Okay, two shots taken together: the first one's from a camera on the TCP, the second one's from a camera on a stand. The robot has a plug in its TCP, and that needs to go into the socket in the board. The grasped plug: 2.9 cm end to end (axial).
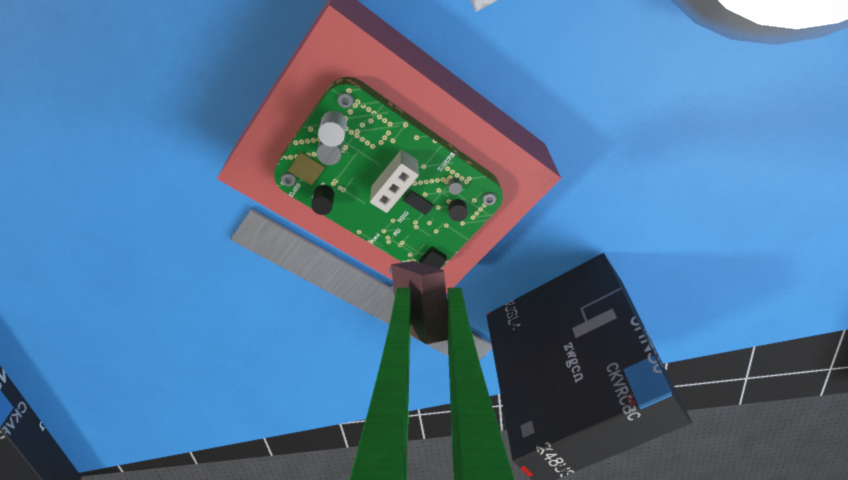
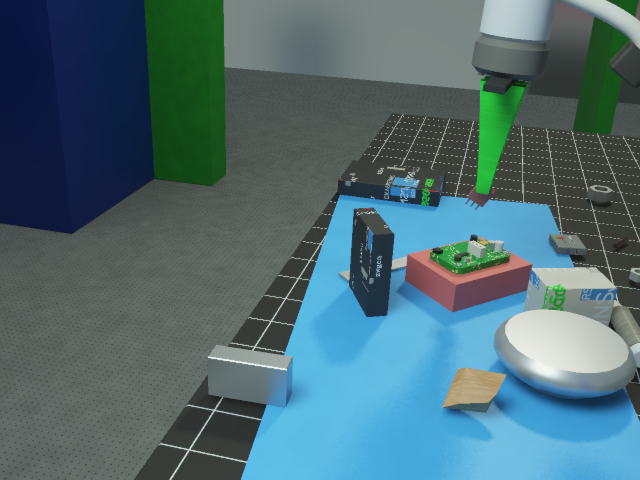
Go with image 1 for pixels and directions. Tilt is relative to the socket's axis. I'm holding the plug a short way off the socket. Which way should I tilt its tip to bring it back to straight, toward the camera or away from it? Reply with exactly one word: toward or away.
toward
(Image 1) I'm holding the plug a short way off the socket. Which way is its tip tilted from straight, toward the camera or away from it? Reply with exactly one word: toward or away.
away
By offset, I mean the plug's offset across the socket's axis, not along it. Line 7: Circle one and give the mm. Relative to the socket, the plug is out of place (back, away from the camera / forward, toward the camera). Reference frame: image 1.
Back, away from the camera, 10.7 mm
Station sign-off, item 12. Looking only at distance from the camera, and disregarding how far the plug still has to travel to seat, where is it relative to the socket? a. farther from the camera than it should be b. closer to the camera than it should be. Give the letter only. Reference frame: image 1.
a
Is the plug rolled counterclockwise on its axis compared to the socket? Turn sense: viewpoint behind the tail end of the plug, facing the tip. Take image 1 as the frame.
yes
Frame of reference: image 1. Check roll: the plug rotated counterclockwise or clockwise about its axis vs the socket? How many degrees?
counterclockwise, 38°
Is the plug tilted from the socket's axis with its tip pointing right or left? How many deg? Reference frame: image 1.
left, 19°
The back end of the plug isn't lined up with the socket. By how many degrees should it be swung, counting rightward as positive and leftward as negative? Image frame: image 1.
-19°
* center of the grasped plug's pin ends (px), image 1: (394, 288)
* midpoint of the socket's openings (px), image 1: (394, 188)
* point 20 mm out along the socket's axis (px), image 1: (393, 223)
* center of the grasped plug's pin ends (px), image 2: (470, 206)
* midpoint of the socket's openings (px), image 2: (477, 244)
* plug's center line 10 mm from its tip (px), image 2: (476, 199)
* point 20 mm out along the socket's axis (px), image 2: (480, 224)
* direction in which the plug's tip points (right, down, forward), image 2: [-0.33, 0.54, 0.77]
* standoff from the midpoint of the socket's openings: 36.0 mm
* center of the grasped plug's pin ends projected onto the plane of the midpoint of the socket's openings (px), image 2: (465, 242)
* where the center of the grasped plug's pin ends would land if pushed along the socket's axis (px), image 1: (394, 218)
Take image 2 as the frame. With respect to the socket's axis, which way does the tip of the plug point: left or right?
left
